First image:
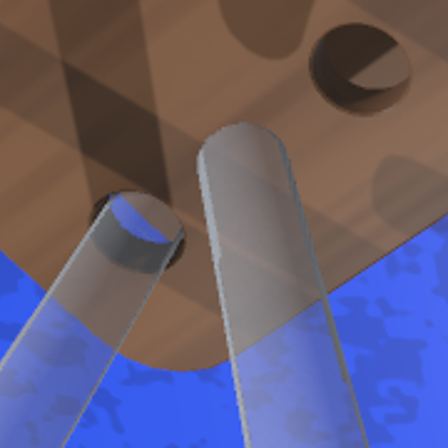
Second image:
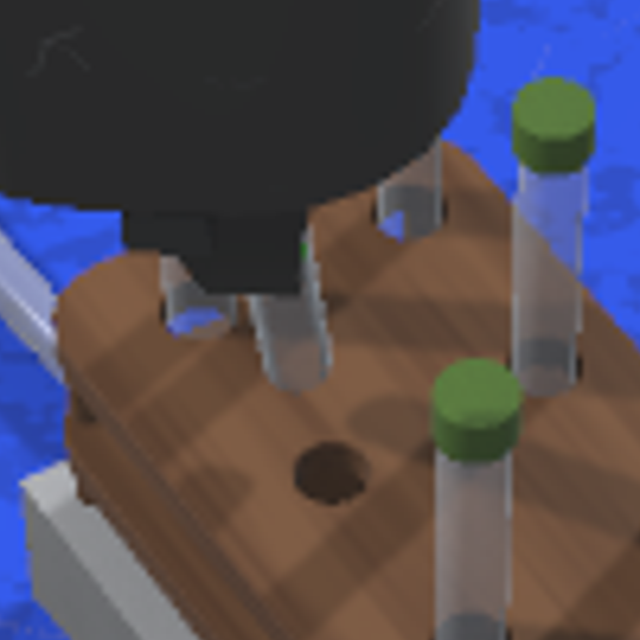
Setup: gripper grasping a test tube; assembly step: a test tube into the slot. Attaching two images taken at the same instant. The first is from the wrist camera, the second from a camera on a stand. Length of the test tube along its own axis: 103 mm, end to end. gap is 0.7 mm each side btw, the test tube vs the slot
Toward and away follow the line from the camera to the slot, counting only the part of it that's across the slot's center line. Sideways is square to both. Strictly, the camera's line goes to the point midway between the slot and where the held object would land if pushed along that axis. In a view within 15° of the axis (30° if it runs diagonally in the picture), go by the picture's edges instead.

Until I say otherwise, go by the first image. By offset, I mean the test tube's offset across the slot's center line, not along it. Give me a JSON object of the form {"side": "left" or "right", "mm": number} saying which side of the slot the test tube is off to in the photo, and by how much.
{"side": "left", "mm": 6.9}

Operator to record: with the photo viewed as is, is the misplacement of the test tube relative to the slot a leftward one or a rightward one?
Leftward

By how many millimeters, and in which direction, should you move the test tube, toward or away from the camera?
10.2 mm toward the camera

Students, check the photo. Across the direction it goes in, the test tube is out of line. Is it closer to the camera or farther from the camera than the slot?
Farther

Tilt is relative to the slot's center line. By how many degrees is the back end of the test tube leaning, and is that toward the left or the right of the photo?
17.7°, toward the right.

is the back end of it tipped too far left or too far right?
right

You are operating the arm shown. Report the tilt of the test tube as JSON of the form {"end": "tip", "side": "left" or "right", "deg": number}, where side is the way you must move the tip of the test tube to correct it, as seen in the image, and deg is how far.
{"end": "tip", "side": "right", "deg": 17.7}
